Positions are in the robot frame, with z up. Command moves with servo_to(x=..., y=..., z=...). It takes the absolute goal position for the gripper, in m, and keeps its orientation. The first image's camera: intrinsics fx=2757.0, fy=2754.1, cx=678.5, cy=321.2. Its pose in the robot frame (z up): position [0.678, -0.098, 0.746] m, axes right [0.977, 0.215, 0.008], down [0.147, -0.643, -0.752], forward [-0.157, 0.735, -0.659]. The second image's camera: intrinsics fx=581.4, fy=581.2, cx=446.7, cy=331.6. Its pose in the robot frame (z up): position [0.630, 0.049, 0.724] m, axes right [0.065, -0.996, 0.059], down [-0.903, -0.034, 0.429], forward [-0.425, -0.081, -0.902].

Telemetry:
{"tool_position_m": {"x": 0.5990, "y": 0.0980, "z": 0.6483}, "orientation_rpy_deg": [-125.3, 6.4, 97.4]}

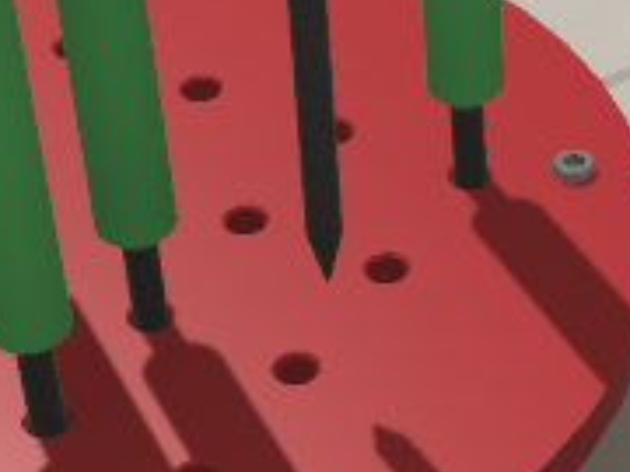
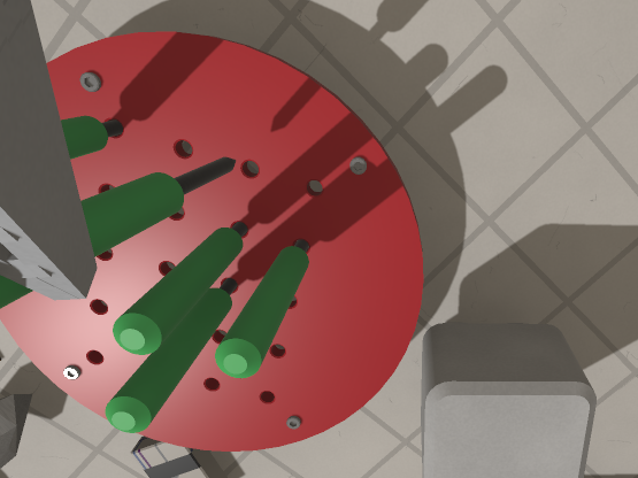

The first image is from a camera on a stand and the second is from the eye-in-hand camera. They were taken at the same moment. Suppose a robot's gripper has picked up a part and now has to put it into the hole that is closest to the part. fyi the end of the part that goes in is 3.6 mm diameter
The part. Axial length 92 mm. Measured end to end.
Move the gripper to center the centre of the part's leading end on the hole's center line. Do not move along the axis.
servo_to(x=0.5950, y=0.0976, z=0.6483)
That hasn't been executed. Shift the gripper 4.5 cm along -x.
servo_to(x=0.5540, y=0.0980, z=0.6483)
